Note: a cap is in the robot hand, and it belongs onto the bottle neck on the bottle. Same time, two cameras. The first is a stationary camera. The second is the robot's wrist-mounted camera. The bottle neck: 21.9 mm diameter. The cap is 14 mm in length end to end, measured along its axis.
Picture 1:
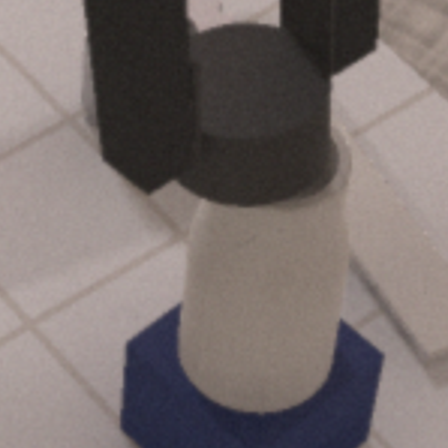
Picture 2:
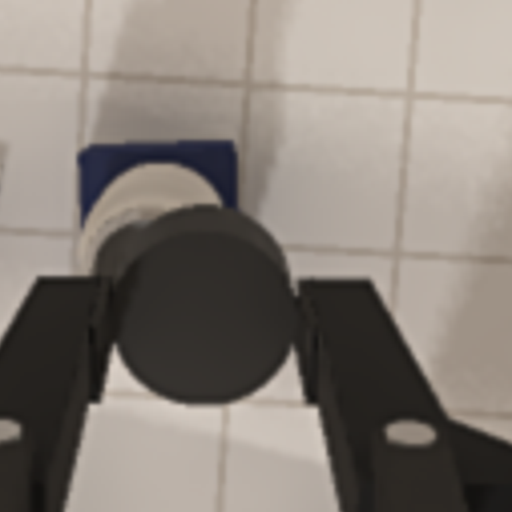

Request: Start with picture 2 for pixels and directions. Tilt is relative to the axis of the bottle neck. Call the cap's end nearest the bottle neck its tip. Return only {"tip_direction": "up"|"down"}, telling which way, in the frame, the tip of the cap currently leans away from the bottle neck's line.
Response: {"tip_direction": "up"}

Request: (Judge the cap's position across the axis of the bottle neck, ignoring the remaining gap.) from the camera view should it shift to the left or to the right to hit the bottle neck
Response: to the left

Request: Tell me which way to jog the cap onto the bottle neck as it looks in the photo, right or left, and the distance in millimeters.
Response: Left, 8 millimeters

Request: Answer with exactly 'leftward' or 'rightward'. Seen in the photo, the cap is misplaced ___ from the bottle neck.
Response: rightward
